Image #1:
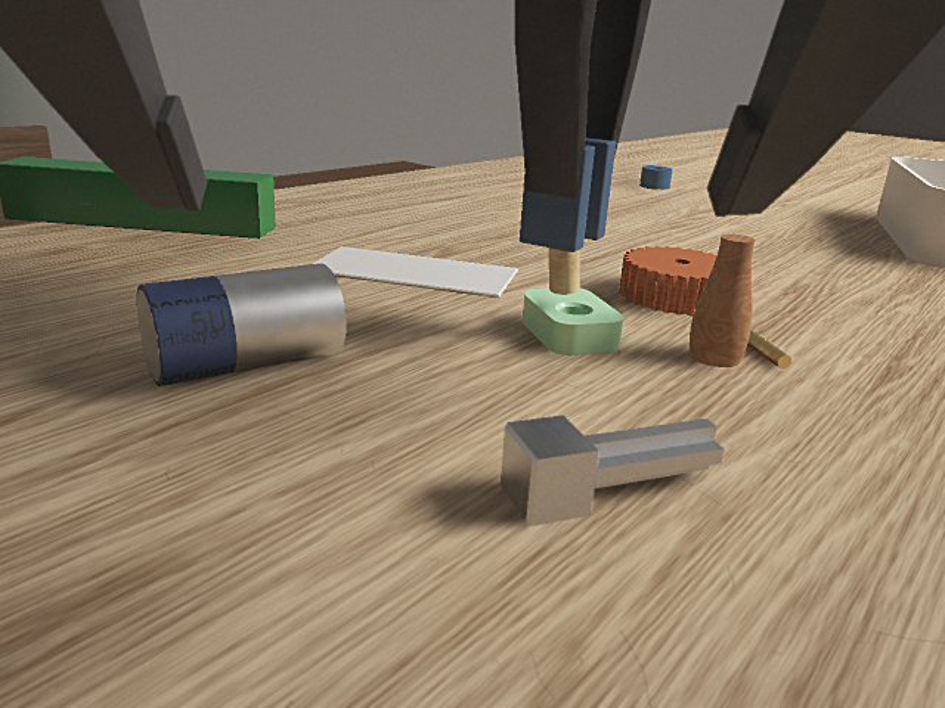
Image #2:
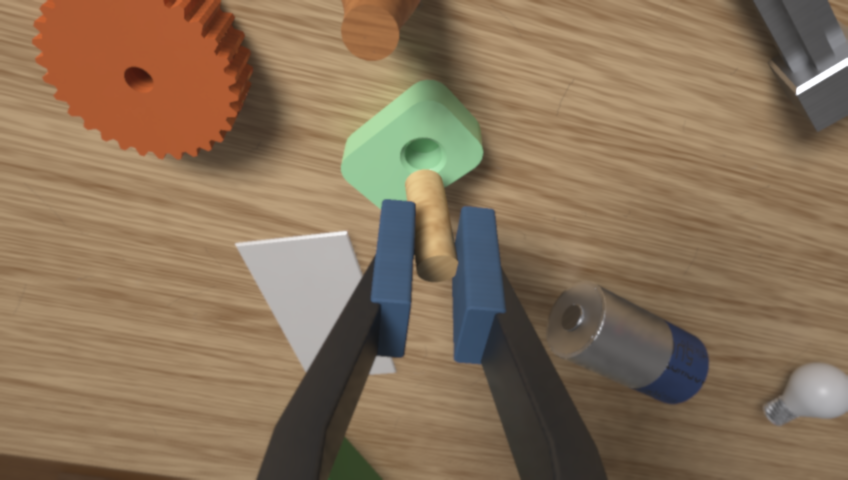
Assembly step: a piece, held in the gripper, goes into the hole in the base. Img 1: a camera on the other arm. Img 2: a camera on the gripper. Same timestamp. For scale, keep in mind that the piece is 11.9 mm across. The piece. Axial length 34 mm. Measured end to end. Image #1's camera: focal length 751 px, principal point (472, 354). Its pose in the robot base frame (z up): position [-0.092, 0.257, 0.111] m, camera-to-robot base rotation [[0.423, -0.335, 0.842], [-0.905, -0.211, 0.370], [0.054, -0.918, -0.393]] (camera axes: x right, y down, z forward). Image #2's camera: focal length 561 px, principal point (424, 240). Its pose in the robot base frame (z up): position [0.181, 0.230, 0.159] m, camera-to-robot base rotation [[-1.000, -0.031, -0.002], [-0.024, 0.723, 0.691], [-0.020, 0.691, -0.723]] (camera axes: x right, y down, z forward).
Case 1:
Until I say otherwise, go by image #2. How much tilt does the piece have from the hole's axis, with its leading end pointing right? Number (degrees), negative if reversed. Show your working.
Leading end at (423, 183)
30 mm back along its center line: (436, 257)
If it were straight, that would be at (421, 251)
The difference has a component of 14.6 px right
At about 3.63 px/mm, that's 14.6 / 3.63 = 4.0 mm
Its rear end leans asin(4.0 / 30) = 8° that way, so its leading end points left
Answer: -8
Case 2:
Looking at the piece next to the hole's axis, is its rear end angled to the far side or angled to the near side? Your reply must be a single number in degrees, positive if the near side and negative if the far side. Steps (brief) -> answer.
If it were straight, the piece would be seen about 38° from end-on
It's seen about 43° from end-on
Its rear end leans 43 - 38 = 5° to the far side, so its leading end points to the near side
Answer: -5
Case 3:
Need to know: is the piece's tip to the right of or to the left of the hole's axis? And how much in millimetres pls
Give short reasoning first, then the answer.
Leading end at (423, 183), hole at (423, 157)
Gap along the axis ≈ 7.5 mm
Pushed straight in, it lands at (424, 169)
Its miss has a component of 1.4 px right
Scale that way ≈ 3.13 px/mm
Offset = 1.4 / 3.13 = 0.4 mm
Answer: Right, 0.4 mm
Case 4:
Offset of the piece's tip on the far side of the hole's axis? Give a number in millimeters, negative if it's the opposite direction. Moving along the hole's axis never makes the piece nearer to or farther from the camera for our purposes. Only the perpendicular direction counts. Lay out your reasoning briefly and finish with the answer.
Image #2: leading end at (423, 183), hole at (423, 157)
Image #1: leading end at (564, 288), hole at (574, 308)
Let g be the gap along the axis, d the offset away from image #2's camera, and s the offset to the right in image #2
s ≈ 0.5 mm
In image #2 it looks 8.2 mm out along the axis: 0.58 g + 0.82 d = 8.2
In image #1 it looks 7.4 mm out along the axis: 0.95 g + 0.09 d - 0.31 s = 7.4
Solving: g = 7.5 mm, d = 4.7 mm
Answer: +4.7
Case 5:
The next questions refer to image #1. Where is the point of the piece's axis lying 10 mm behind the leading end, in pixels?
(564, 264)
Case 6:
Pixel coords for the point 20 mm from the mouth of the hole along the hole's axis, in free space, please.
(579, 259)
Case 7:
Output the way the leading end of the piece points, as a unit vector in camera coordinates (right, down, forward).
[0.08, 0.88, 0.47]
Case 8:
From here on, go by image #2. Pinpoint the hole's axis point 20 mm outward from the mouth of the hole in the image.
(421, 197)
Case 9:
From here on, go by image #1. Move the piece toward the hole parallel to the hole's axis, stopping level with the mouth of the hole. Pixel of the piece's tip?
(562, 306)
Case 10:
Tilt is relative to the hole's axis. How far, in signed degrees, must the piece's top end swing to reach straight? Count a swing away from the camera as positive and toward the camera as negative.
+6°
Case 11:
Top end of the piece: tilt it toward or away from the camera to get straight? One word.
away
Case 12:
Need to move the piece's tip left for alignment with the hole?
No
